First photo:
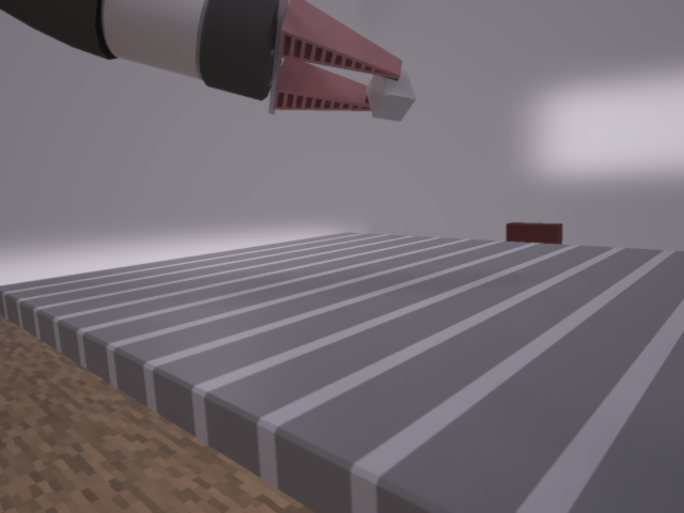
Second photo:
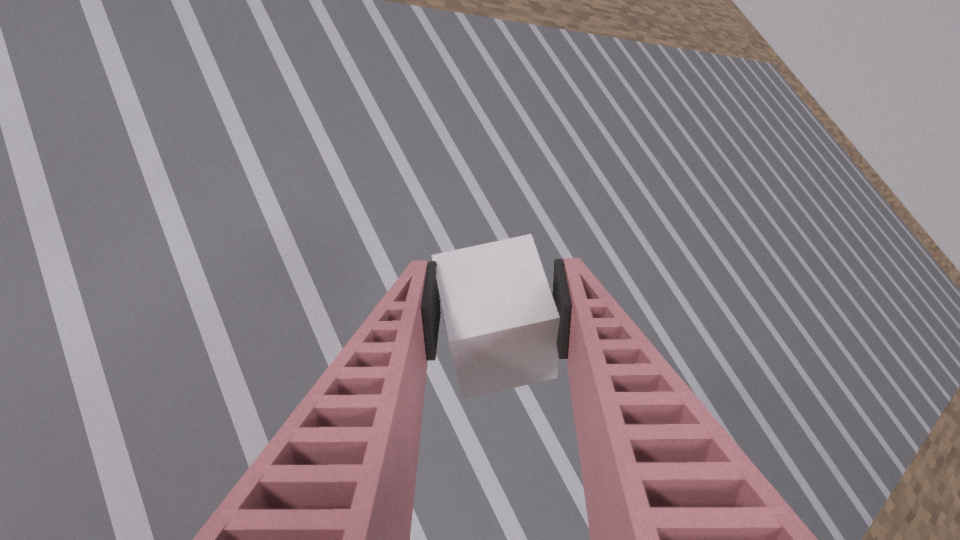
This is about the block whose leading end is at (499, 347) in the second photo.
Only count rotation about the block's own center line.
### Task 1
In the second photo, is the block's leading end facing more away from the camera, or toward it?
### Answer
away
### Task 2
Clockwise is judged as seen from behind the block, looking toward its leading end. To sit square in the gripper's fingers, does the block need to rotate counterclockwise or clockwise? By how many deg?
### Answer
clockwise, 12 degrees
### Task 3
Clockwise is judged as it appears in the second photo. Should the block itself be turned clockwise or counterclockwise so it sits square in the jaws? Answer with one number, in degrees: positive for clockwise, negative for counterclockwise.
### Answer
12
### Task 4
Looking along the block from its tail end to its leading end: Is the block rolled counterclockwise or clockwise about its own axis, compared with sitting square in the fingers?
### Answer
counterclockwise
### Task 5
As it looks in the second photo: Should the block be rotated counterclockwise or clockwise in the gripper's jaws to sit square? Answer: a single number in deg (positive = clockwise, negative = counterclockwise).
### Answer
12
